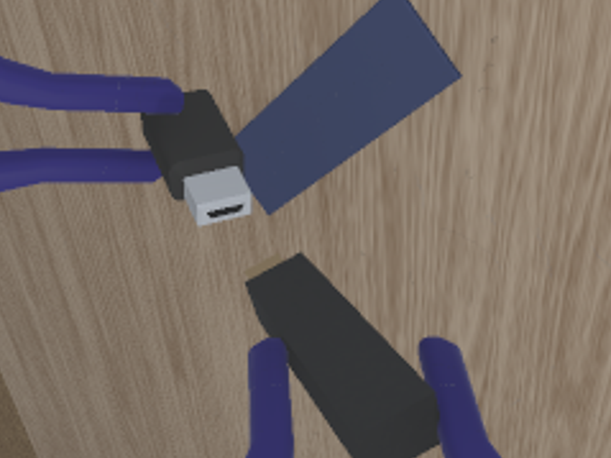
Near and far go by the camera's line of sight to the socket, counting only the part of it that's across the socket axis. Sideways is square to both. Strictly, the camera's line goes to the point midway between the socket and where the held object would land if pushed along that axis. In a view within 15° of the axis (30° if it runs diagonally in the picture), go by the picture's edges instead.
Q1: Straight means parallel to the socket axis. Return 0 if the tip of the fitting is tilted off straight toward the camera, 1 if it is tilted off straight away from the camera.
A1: 1
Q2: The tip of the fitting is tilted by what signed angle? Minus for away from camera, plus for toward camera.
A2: -5°
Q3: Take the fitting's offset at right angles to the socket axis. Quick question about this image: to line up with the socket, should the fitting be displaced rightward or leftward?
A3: It should be displaced leftward.
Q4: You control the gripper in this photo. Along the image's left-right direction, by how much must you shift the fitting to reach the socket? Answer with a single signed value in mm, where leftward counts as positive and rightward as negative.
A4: +1 mm
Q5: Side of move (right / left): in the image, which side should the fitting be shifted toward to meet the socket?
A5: Left
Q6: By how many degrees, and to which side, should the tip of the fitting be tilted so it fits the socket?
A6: 8° to the right
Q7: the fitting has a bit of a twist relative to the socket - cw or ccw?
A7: ccw
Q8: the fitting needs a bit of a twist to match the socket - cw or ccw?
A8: cw
